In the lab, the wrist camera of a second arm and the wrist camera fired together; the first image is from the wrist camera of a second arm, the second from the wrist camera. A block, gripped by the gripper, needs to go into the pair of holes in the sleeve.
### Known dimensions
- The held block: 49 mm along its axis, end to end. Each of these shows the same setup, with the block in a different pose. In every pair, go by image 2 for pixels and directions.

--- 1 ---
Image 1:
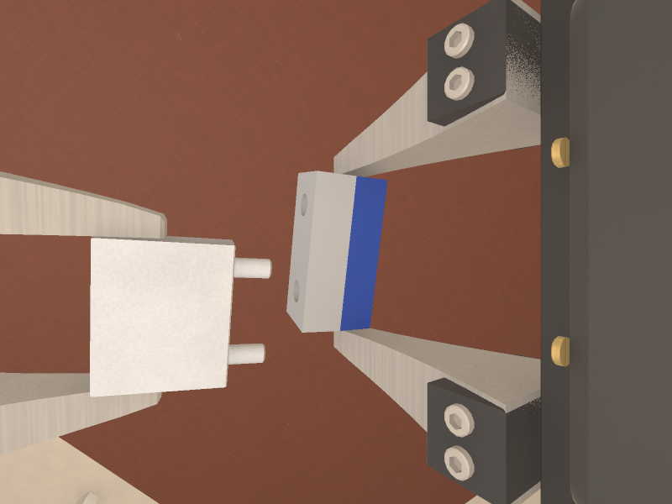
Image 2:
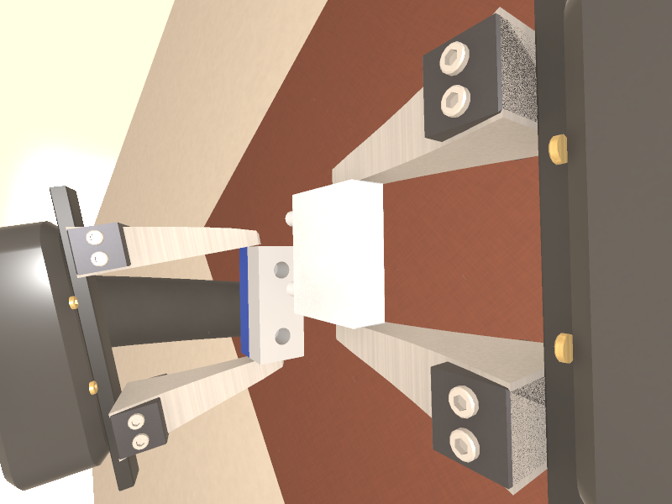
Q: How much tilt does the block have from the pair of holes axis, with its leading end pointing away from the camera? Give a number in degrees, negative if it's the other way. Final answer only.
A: -2
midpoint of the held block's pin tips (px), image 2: (291, 253)
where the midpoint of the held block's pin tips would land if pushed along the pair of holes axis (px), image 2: (282, 253)
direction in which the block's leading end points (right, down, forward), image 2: [-0.59, 0.00, 0.81]

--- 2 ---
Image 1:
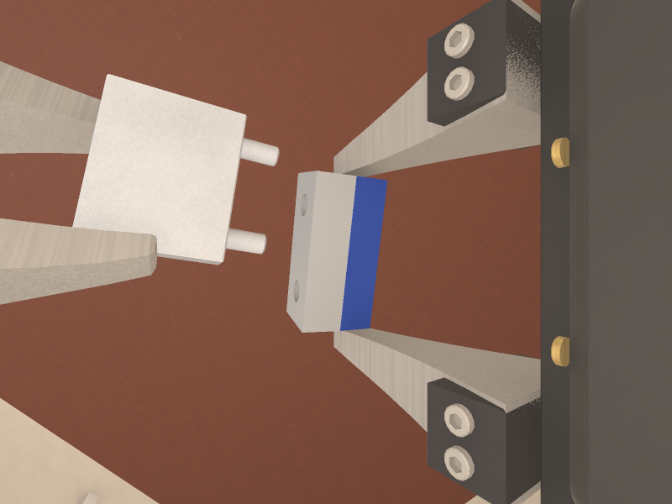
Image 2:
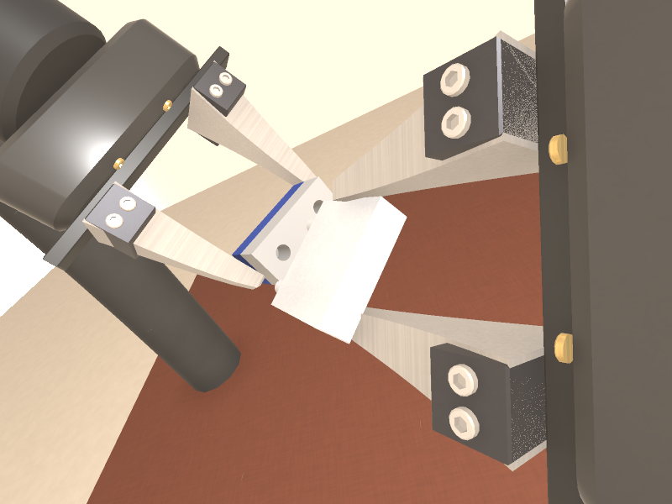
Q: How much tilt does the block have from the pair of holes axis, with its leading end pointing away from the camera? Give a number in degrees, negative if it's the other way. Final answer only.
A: +4
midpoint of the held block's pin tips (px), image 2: (297, 255)
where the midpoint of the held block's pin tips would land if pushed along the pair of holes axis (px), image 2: (285, 256)
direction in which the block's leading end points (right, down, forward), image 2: [-0.53, -0.08, 0.85]

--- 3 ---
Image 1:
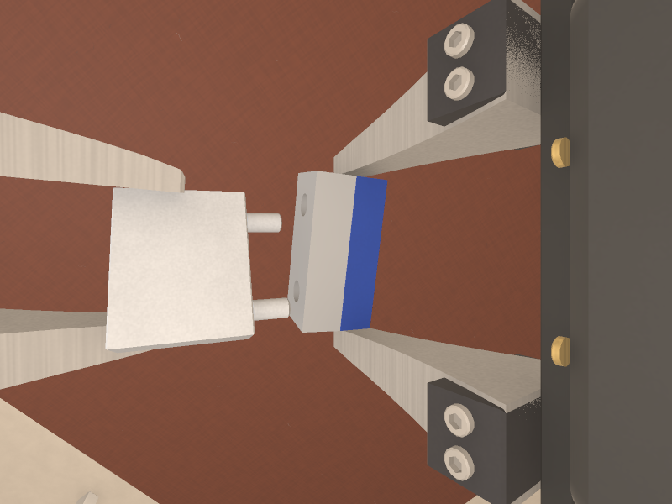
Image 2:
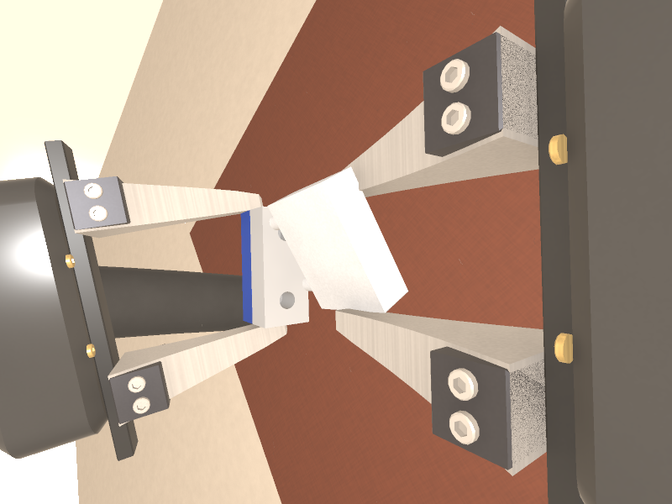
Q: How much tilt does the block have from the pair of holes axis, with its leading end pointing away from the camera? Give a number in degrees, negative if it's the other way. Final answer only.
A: 0
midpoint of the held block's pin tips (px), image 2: (292, 253)
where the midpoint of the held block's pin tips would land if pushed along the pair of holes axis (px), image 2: (286, 253)
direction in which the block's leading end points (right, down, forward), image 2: [-0.59, 0.09, 0.81]

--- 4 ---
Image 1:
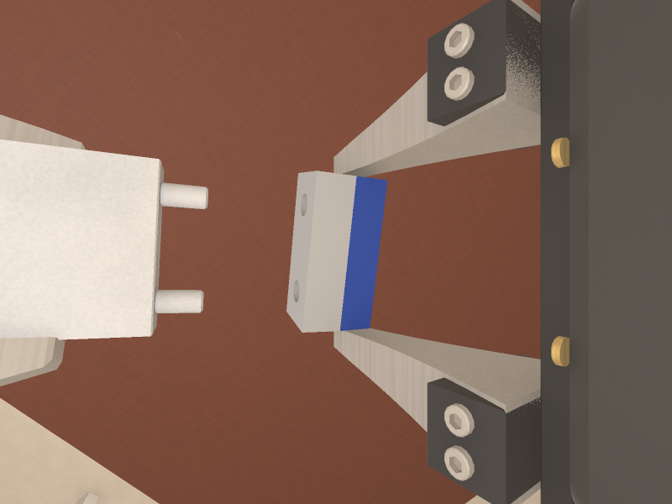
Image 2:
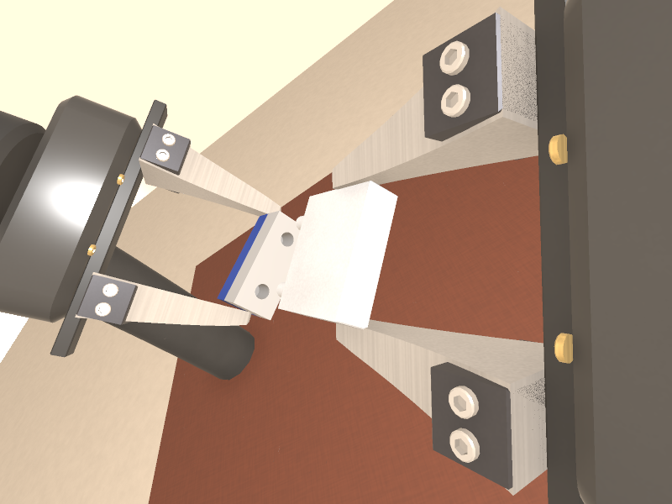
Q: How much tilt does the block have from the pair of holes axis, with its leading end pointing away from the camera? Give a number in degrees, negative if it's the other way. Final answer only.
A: 0
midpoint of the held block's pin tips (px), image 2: (292, 256)
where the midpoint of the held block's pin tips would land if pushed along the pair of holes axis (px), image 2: (262, 256)
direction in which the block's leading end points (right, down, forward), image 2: [-0.58, 0.02, 0.81]

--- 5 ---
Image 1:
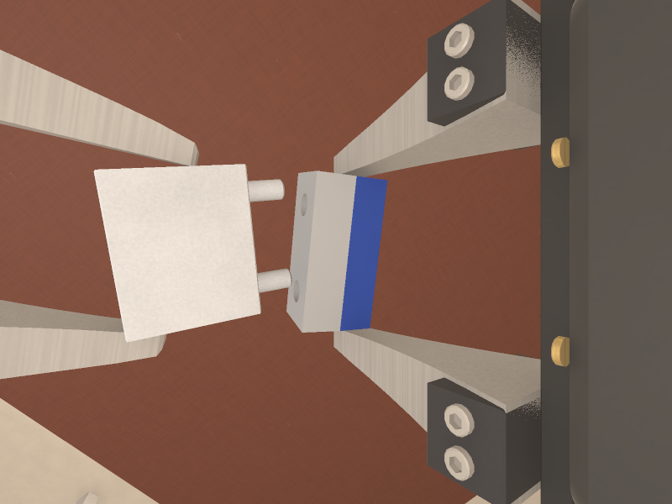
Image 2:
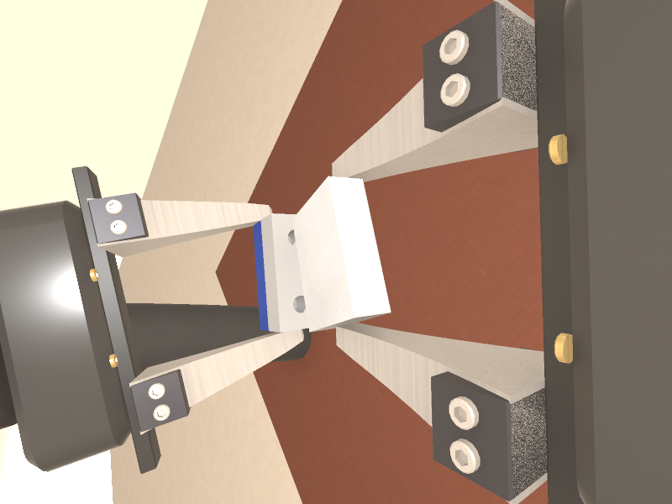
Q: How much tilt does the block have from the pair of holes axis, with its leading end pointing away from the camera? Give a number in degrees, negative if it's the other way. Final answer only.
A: +4
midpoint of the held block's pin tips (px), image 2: (304, 279)
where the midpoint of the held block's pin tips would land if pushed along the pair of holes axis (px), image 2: (299, 280)
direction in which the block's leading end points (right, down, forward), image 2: [-0.42, 0.30, 0.86]
